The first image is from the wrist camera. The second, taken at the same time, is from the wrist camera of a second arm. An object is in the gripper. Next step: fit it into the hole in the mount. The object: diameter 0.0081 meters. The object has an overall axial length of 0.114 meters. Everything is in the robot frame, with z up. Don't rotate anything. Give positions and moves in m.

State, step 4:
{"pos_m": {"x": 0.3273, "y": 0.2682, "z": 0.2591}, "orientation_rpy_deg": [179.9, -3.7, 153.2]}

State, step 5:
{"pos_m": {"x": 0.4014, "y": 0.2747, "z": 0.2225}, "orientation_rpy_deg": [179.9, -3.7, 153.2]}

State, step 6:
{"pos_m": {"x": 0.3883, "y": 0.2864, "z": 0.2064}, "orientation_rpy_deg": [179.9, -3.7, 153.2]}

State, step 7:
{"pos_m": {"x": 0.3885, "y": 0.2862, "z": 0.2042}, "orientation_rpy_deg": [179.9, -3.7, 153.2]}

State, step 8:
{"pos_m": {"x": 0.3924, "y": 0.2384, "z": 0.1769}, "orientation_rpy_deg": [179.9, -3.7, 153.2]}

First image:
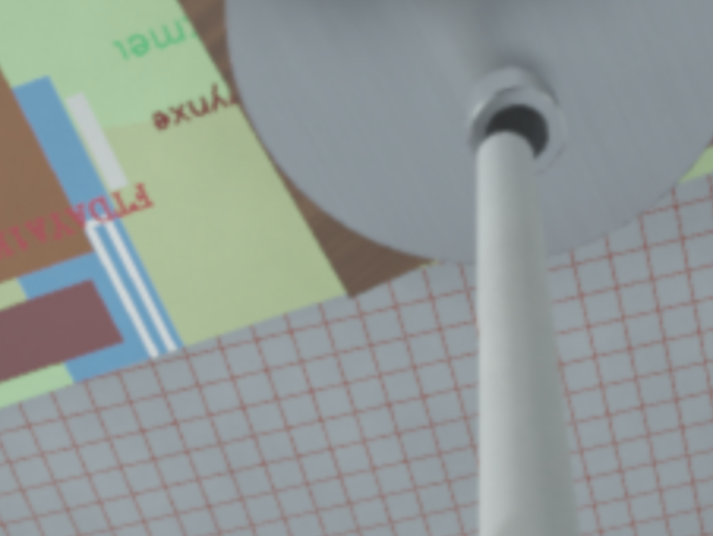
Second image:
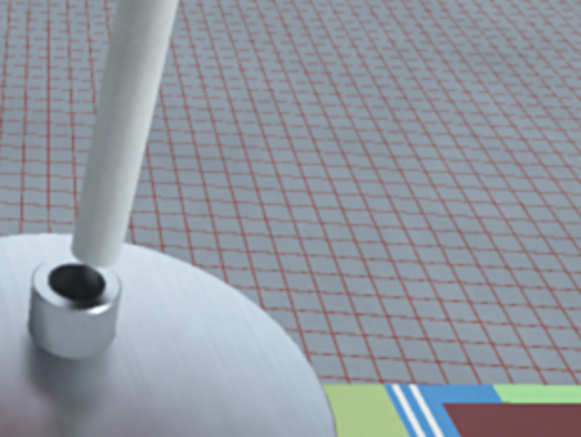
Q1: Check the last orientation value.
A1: [179.9, -3.7, 153.2]
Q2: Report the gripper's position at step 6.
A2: {"x": 0.3883, "y": 0.2864, "z": 0.2064}
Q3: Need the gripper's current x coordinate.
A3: 0.3924
